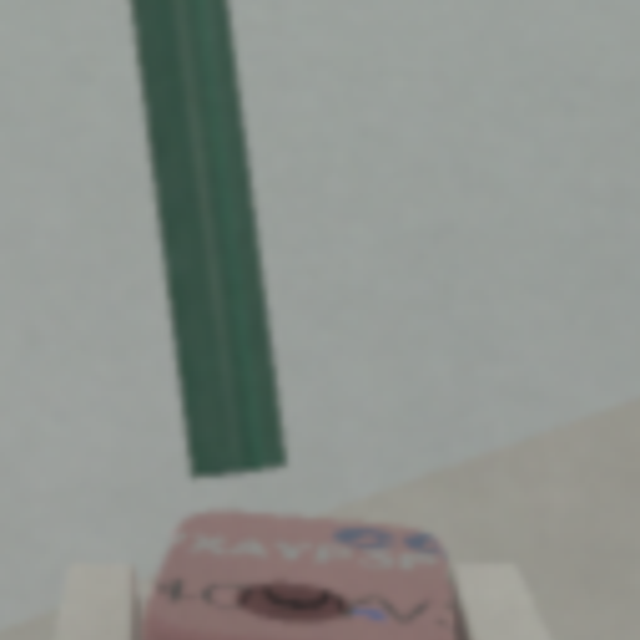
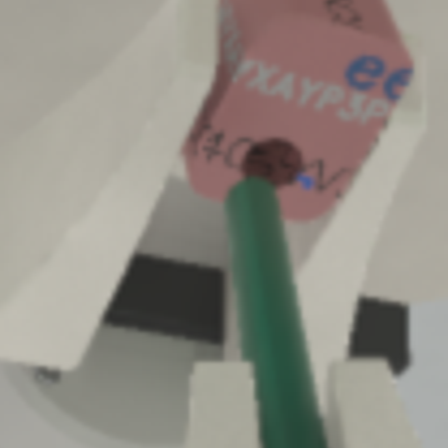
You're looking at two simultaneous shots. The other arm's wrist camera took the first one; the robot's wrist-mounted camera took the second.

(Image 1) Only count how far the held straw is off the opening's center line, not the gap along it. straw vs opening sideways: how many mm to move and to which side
4.6 mm, right
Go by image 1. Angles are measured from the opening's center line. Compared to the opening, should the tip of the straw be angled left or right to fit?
Left.
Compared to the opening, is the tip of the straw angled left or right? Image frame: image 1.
Right.
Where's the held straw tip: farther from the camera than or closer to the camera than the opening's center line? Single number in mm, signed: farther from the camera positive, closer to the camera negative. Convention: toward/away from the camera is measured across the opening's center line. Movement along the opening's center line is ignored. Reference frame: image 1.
-0.5
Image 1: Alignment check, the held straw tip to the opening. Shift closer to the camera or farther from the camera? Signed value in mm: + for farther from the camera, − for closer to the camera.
0.5
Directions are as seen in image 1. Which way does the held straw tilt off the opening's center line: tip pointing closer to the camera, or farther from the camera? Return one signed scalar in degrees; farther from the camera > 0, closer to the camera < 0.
-13
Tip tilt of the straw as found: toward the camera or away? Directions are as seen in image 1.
As found, the tip is tilted 13° toward the camera.
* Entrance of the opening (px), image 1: [291, 602]
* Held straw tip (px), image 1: [239, 472]
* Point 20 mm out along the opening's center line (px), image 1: [310, 342]
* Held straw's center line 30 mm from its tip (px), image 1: [187, 68]
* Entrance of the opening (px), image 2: [271, 164]
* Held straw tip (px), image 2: [251, 203]
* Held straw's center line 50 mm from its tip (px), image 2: [279, 381]
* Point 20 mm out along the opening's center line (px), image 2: [297, 255]
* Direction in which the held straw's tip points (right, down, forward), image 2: [0.01, -0.39, 0.92]
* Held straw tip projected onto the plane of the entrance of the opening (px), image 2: [240, 159]
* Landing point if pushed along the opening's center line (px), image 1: [231, 599]
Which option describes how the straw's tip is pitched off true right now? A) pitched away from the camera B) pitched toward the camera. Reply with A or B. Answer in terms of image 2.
A
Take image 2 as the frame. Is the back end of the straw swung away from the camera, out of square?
No
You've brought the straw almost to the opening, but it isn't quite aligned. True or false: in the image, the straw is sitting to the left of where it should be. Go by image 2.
True
